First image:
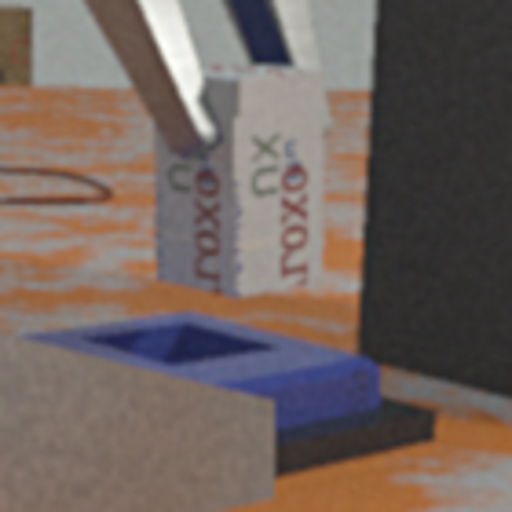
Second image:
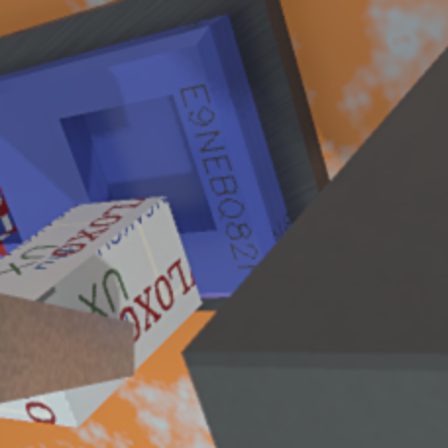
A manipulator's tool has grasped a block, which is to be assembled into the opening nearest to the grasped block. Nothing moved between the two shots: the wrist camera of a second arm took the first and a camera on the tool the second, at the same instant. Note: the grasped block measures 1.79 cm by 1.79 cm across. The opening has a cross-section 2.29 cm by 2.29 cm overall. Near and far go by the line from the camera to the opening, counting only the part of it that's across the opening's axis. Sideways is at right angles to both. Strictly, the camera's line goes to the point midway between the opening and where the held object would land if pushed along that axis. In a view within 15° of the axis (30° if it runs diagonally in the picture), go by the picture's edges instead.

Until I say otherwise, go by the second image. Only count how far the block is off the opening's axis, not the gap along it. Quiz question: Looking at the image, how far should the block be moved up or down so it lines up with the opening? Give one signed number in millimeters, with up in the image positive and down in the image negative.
+9.8 mm
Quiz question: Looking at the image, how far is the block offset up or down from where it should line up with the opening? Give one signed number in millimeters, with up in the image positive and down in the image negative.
-9.8 mm
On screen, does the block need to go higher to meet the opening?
Yes
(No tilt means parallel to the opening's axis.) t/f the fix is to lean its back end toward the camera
true
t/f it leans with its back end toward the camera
false
